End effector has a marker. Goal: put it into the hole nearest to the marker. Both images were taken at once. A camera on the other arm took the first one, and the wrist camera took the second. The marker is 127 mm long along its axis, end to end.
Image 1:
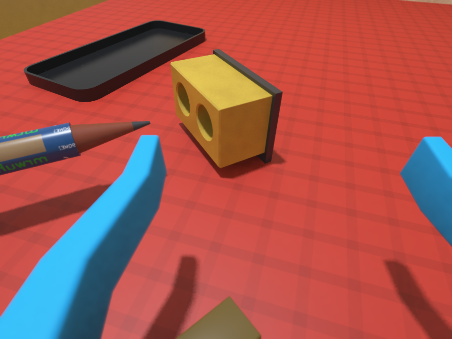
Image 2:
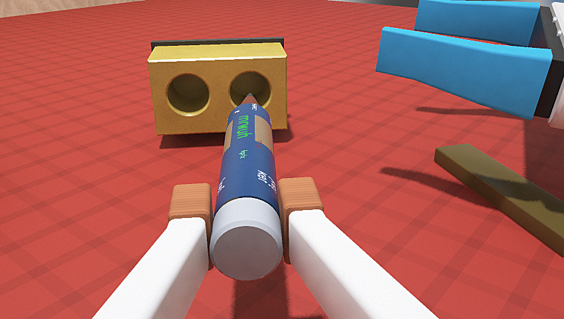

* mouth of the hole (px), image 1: (203, 122)
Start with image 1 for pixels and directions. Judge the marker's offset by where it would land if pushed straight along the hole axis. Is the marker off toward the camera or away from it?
toward
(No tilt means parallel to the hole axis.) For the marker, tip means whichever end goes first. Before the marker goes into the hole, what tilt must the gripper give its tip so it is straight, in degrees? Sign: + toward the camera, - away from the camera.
-3°
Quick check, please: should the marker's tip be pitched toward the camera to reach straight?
No
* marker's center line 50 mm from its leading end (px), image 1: (53, 144)
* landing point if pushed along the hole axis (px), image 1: (202, 108)
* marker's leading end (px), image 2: (250, 94)
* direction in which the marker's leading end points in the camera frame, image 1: [0.90, -0.28, 0.34]
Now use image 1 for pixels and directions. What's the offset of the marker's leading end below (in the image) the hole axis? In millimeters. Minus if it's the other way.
-8
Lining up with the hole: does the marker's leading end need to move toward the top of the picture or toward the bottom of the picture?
down
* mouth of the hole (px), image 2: (250, 92)
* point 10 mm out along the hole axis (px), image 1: (189, 126)
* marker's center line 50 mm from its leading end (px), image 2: (249, 133)
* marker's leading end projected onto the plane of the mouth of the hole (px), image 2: (246, 76)
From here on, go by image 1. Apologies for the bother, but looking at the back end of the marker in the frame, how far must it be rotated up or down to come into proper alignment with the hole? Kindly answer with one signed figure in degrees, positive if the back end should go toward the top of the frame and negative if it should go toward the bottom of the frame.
-2°
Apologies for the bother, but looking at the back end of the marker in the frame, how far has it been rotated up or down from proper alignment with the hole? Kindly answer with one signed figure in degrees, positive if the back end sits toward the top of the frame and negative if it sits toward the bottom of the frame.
+2°
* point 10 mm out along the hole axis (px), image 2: (251, 98)
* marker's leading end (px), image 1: (150, 122)
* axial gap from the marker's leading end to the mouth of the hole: 33 mm
